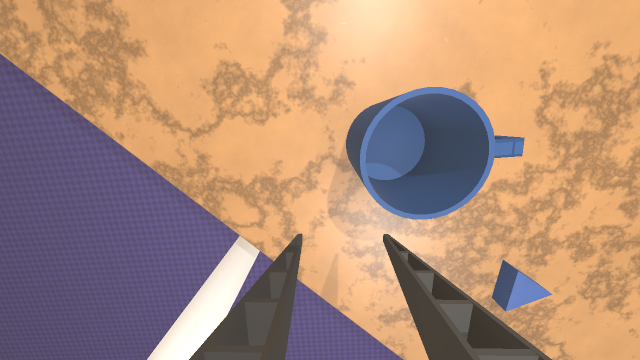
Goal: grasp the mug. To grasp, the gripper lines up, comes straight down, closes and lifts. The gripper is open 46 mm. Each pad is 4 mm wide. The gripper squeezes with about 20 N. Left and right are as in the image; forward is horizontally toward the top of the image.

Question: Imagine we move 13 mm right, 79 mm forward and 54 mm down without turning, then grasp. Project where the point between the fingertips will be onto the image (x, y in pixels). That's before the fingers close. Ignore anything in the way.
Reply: (357, 100)

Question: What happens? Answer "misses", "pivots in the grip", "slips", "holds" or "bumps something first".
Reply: bumps something first

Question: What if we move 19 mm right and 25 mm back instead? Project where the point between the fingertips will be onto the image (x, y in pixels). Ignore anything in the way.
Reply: (374, 276)

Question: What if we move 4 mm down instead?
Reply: (342, 233)

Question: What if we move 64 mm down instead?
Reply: (337, 200)

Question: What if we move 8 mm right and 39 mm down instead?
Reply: (349, 211)
